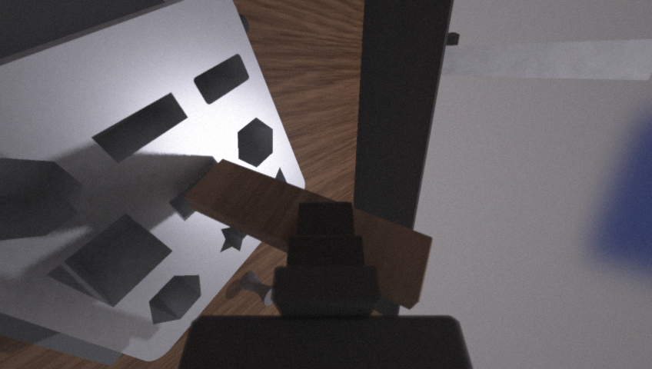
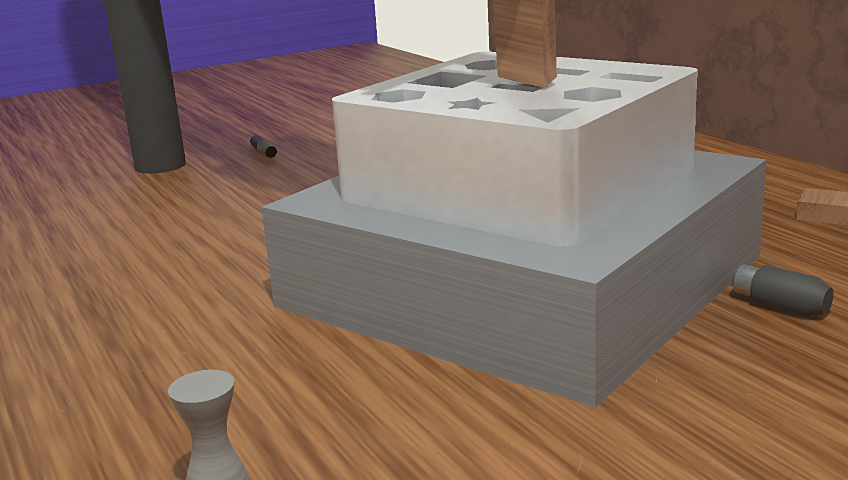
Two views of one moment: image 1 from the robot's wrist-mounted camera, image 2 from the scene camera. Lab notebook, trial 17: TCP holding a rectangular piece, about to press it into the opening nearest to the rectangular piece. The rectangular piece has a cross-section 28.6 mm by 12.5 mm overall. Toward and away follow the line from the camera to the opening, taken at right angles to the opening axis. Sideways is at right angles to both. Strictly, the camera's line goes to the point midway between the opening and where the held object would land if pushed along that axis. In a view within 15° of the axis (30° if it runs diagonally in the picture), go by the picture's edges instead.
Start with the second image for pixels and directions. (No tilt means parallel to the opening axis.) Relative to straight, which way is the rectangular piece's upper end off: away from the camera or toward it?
Its upper end is off toward the camera.

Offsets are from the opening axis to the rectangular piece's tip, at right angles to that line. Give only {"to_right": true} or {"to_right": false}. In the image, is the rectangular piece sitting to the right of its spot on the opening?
{"to_right": true}

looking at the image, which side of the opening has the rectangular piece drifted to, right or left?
right

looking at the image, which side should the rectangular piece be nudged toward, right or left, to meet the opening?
left

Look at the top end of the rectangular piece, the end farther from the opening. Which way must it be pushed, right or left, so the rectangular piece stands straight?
Right
